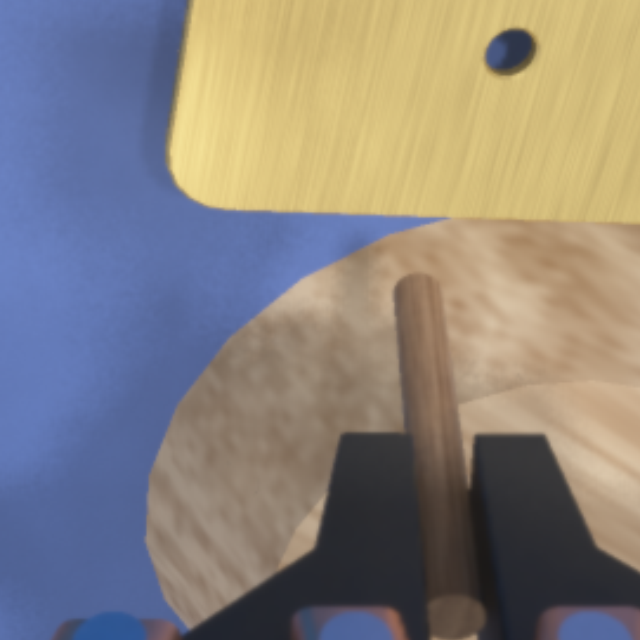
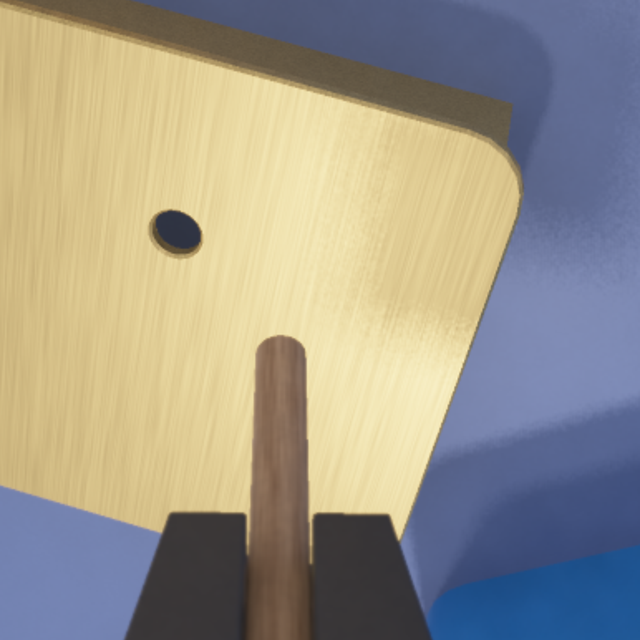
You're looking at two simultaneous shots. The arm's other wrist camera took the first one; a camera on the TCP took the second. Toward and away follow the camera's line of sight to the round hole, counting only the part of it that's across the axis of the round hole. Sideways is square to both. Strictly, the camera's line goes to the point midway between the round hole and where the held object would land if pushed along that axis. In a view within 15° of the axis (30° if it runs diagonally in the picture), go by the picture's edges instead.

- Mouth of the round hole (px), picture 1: (512, 54)
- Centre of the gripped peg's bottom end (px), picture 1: (417, 293)
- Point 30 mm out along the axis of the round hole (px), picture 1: (617, 204)
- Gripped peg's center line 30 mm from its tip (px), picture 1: (444, 535)
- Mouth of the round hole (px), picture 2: (175, 234)
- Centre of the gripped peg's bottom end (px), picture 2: (280, 355)
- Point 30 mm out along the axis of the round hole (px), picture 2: (87, 388)
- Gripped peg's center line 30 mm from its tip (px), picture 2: (278, 616)
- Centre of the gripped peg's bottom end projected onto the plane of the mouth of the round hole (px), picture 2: (339, 197)
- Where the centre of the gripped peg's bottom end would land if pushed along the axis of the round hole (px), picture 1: (344, 127)

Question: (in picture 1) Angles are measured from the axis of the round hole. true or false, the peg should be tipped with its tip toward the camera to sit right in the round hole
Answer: true

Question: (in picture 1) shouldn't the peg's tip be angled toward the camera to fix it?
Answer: yes

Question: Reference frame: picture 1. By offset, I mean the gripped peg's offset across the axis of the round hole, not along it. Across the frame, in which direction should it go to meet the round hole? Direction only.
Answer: right

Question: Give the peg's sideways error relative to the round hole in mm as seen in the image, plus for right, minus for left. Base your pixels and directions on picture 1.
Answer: -20.4 mm
